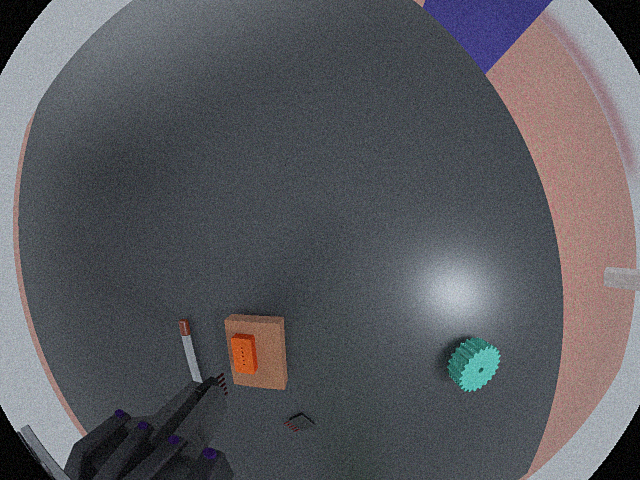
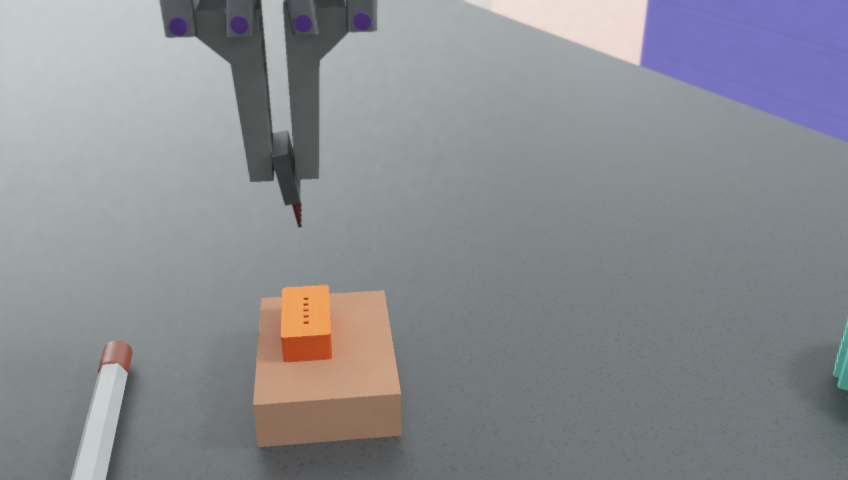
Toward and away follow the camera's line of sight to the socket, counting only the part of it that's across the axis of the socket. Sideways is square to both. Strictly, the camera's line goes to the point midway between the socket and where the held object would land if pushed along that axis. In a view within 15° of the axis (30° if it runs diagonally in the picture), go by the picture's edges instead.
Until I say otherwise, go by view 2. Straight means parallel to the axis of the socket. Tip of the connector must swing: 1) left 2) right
1
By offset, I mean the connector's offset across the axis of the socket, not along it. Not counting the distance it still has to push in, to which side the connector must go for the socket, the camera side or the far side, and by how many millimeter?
To the far side, 1.1 mm.
